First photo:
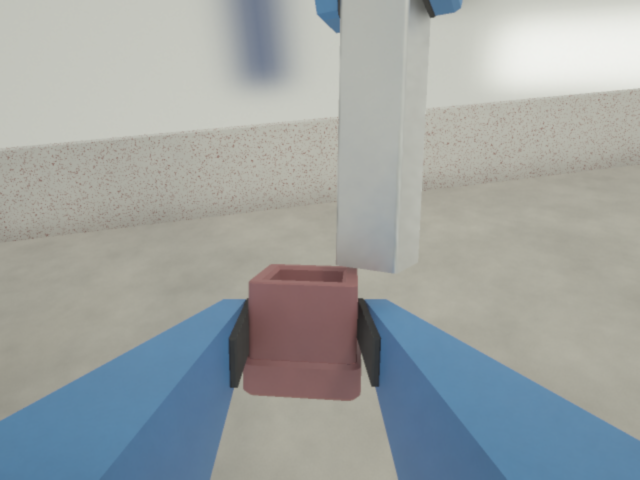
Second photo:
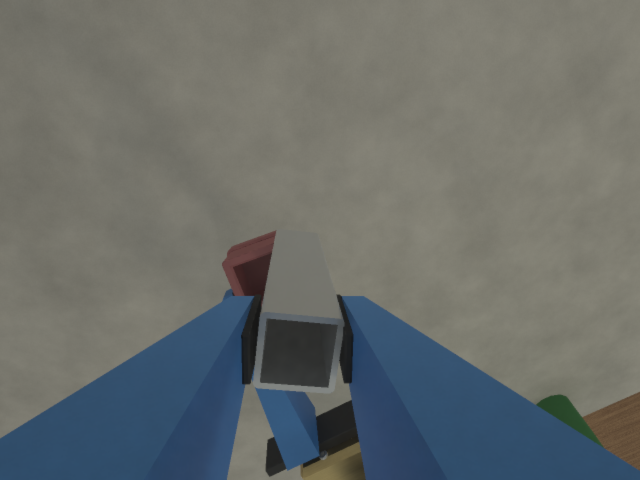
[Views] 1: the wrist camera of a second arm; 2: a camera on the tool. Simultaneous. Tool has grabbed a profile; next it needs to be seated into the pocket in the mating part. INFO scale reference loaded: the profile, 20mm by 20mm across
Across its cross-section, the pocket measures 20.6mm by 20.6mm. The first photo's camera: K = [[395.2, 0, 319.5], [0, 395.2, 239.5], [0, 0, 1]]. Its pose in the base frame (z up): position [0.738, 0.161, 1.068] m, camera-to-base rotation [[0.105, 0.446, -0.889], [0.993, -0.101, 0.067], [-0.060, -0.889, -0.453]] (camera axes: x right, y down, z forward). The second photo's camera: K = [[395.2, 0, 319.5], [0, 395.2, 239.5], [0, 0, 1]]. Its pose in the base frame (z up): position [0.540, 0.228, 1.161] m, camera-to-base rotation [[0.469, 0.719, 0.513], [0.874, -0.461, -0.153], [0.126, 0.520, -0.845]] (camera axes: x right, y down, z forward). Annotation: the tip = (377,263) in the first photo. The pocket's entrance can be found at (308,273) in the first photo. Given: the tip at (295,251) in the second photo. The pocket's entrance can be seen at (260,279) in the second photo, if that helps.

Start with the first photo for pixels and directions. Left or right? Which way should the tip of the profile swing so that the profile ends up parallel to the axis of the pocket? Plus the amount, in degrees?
0 degrees
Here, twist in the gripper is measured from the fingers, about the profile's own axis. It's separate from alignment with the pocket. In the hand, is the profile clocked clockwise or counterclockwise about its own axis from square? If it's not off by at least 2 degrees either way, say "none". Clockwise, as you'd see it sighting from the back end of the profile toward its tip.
clockwise
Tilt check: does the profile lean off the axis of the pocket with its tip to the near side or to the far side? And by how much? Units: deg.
3 degrees to the far side
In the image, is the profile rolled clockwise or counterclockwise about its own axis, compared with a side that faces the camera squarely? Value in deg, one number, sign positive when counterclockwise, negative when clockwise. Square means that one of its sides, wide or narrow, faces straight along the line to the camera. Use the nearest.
-23
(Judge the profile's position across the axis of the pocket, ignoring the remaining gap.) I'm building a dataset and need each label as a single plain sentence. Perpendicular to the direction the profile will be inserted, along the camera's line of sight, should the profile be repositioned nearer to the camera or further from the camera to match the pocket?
It should be repositioned nearer to the camera.
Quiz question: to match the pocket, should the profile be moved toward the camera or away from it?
Toward it
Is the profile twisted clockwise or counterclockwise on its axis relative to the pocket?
clockwise
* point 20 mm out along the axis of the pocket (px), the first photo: (309,205)
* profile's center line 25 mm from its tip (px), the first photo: (380,182)
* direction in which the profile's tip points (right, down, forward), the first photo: [-0.01, 0.99, 0.16]
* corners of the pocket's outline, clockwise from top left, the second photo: (232,267), (272,253), (288,291), (248,306)
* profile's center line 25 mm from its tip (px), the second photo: (295,267)
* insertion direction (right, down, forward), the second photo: [-0.05, -0.18, 0.98]
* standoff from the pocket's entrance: 2.4 mm
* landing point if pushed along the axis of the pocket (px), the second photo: (295,250)
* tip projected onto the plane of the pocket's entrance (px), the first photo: (377,270)
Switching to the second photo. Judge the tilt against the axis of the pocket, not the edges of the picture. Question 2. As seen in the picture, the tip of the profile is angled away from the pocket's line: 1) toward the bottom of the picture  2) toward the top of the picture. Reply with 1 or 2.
2
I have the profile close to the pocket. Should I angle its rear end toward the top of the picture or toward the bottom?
Top
